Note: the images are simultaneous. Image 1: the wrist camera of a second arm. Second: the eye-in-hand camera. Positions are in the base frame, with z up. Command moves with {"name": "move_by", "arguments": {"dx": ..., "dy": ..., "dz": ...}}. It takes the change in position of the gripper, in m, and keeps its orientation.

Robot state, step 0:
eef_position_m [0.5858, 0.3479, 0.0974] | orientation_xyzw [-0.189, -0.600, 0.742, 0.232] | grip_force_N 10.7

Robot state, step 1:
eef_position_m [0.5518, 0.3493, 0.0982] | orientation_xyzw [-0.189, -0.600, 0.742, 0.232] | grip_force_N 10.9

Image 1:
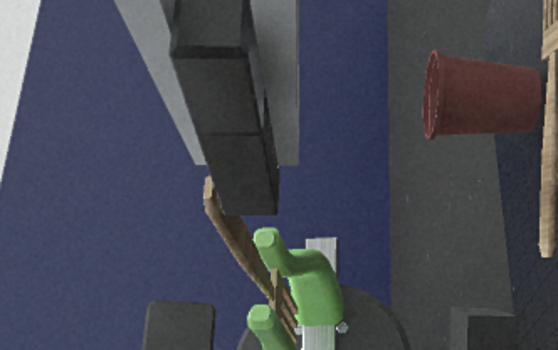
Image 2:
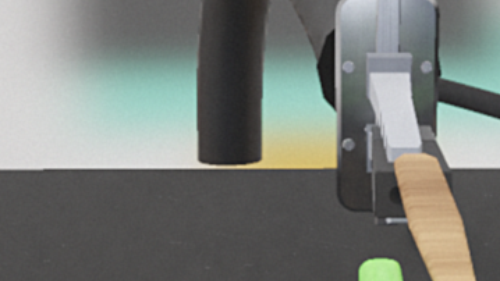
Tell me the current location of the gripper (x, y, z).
[0.5518, 0.3493, 0.0982]

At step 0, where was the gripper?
[0.5858, 0.3479, 0.0974]
